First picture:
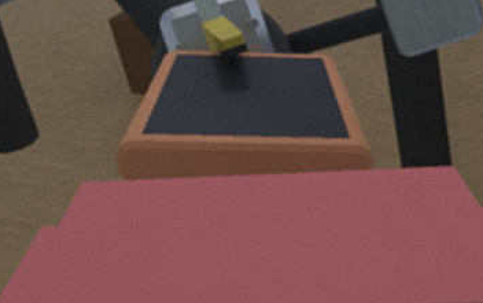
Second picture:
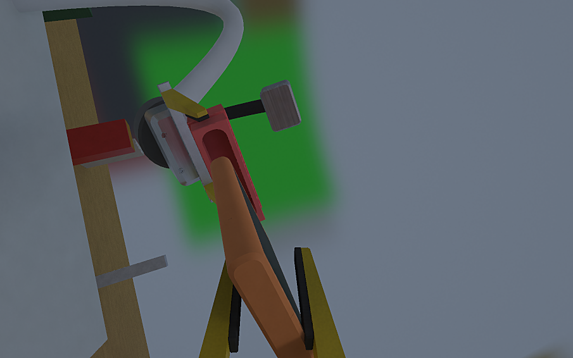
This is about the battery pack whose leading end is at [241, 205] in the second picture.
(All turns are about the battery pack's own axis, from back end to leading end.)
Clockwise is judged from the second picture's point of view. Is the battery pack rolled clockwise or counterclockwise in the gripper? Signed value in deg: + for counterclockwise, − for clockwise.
21

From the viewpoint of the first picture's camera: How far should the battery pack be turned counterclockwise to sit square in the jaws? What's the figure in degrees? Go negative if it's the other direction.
21

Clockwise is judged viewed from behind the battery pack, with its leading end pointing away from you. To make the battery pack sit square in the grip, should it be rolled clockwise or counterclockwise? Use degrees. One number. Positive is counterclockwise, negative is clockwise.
-21

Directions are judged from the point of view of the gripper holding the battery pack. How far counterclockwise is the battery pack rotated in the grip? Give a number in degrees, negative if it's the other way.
21
